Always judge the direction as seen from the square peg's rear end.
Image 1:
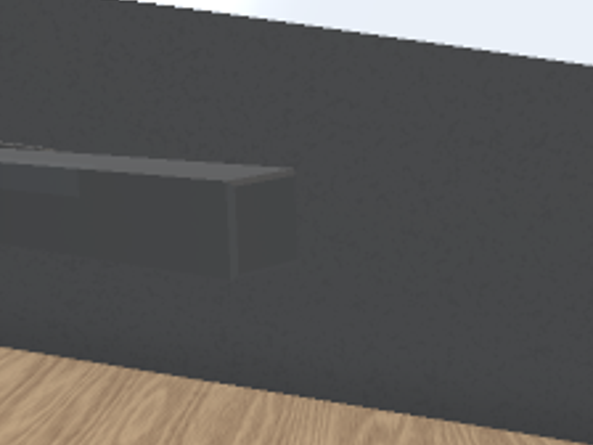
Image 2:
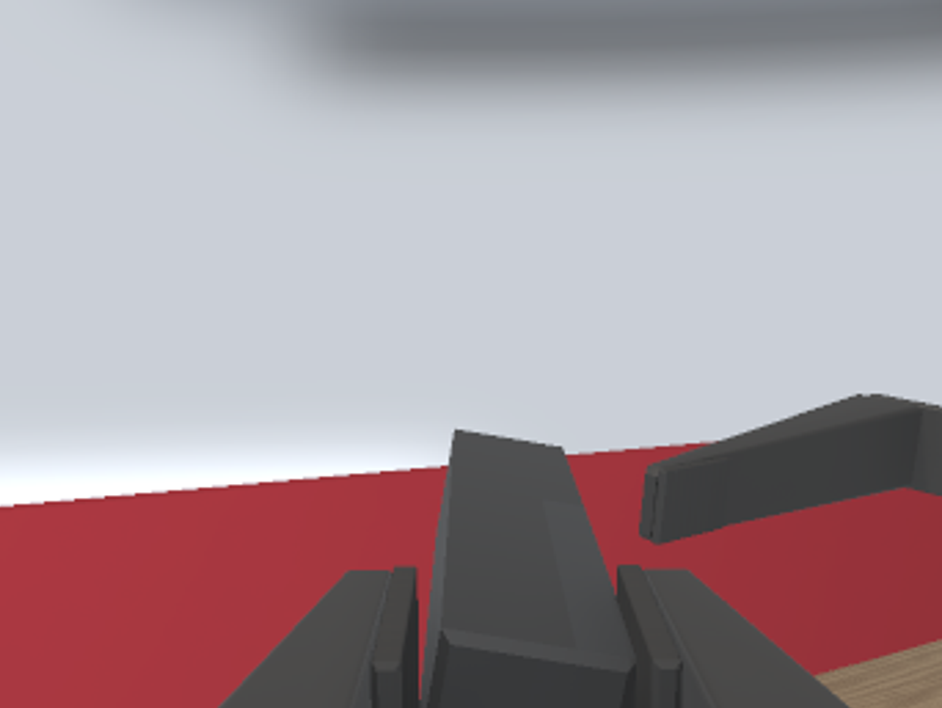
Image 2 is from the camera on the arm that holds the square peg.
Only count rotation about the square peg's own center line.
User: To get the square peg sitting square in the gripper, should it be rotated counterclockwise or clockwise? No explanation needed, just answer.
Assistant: Counterclockwise
